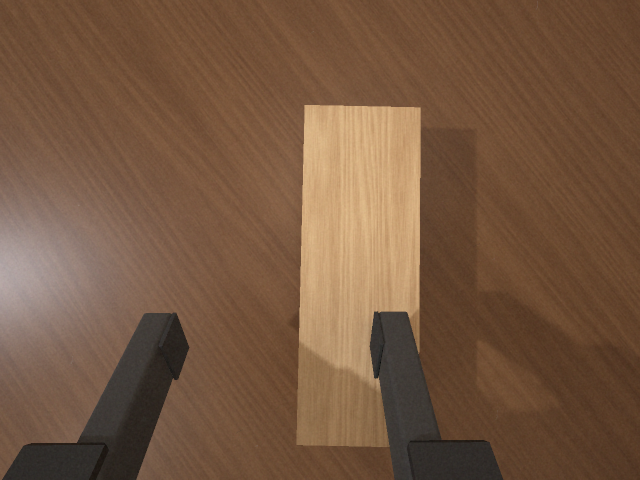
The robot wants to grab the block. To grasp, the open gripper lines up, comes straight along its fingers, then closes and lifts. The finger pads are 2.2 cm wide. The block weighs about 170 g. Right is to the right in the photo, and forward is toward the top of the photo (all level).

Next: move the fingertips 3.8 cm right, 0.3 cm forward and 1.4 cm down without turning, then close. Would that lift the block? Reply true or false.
true

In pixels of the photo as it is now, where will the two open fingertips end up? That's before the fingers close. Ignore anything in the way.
(281, 316) and (452, 315)

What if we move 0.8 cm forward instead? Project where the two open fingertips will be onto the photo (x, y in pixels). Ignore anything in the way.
(183, 311) and (371, 310)

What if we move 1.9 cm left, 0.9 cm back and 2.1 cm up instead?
(100, 371) and (323, 370)

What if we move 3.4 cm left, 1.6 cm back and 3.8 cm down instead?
(144, 347) and (292, 346)

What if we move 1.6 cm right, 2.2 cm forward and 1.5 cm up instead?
(212, 277) and (421, 276)
